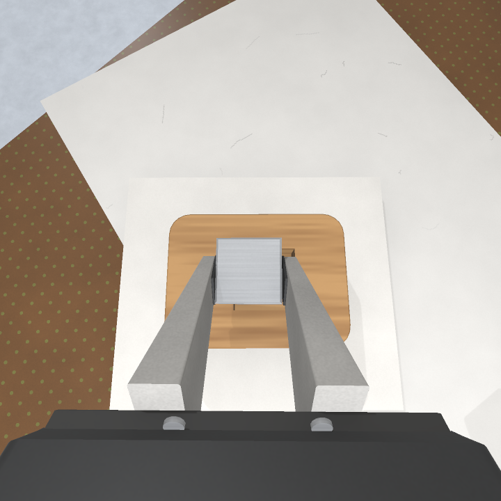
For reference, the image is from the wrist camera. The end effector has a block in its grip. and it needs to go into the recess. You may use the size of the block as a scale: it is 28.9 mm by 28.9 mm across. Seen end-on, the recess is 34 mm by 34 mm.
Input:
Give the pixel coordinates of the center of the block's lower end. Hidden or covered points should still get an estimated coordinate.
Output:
(251, 276)
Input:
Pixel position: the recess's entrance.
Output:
(264, 278)
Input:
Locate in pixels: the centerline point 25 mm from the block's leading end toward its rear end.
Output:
(248, 270)
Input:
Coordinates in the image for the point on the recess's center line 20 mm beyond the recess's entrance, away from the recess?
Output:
(266, 273)
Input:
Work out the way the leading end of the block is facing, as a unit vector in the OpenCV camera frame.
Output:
[0.05, 0.18, 0.98]
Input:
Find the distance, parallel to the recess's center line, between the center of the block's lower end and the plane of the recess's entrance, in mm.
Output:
Can't tell exactly when looking along the axis: roughly 0 to 15 mm. A look from the side would settle it.
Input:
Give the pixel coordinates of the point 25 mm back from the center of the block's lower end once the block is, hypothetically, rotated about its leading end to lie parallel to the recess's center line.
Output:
(251, 268)
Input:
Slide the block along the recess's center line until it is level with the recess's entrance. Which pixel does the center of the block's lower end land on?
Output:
(251, 278)
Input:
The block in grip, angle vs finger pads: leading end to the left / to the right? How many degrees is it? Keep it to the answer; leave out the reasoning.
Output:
right, 3°
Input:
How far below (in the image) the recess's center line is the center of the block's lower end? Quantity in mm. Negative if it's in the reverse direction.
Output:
0
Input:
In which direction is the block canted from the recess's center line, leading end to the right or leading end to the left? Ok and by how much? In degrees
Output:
right, 3°
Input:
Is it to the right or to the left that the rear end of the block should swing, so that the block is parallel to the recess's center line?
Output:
right
